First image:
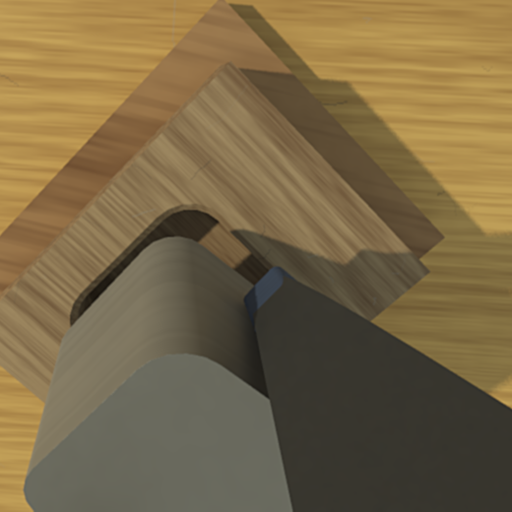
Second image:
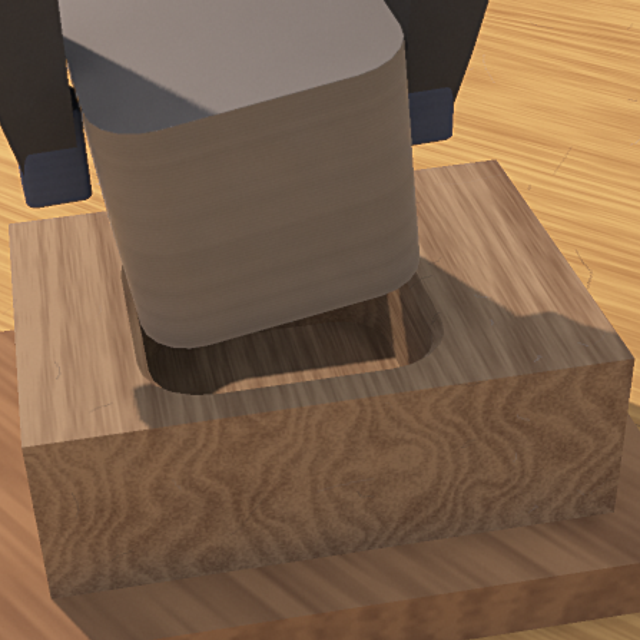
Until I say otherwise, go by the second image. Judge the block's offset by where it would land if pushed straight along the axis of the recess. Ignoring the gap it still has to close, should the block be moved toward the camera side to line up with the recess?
Yes
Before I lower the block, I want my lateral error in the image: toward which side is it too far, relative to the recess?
The left.
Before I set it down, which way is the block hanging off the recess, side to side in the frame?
Left
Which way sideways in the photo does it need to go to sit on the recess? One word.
right
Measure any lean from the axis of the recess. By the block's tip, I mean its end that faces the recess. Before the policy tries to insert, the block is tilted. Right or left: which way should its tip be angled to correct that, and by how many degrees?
Left, 5 degrees
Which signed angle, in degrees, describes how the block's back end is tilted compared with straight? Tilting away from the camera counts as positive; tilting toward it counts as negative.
-9°
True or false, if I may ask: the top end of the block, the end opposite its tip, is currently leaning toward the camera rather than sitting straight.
True
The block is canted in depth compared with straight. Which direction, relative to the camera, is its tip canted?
Away from the camera
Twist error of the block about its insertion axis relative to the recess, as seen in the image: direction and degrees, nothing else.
counterclockwise 4°
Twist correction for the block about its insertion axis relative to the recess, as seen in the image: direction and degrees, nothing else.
clockwise 4°
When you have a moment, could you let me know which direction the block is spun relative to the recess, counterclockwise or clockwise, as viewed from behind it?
Counterclockwise
